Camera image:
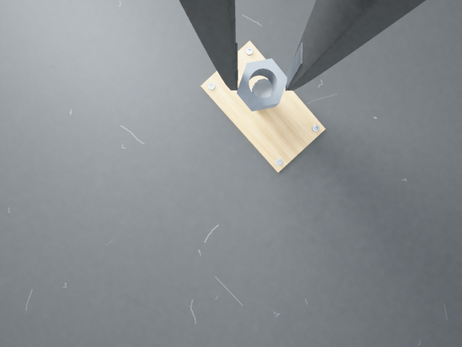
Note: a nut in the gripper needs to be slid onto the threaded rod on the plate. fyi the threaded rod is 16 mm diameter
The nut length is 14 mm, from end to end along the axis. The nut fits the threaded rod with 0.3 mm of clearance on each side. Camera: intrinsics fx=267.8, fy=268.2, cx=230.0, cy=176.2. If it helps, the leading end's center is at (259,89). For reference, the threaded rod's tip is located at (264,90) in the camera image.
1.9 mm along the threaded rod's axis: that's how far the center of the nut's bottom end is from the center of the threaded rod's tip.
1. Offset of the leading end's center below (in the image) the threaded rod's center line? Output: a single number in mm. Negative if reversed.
-0.4
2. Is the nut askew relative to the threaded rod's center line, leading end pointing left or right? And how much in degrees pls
0°
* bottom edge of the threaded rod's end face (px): (264,102)
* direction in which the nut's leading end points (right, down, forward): [-0.05, -0.07, 1.00]
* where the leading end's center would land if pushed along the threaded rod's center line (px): (258,89)
